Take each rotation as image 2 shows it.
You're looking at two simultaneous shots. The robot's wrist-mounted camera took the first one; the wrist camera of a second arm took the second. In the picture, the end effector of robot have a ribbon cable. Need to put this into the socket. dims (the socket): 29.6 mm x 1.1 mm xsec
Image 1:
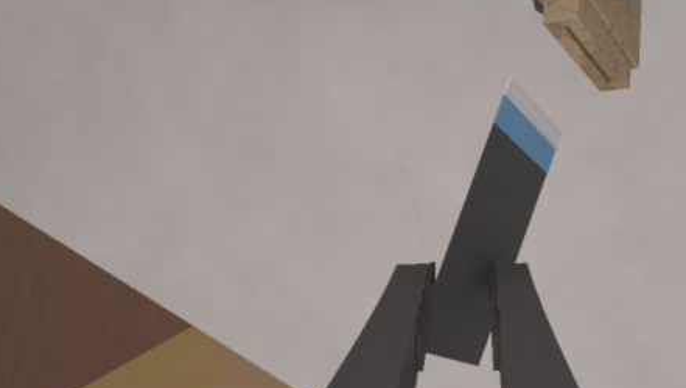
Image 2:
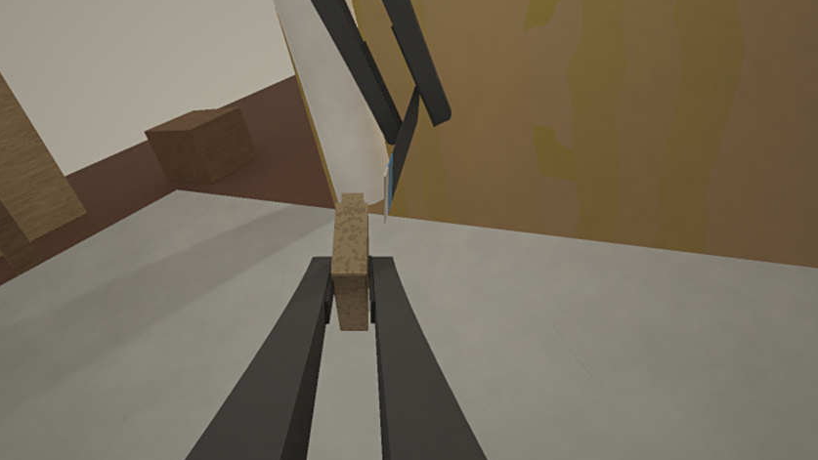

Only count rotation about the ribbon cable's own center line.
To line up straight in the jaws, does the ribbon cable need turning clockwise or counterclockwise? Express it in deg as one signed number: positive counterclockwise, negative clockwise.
28
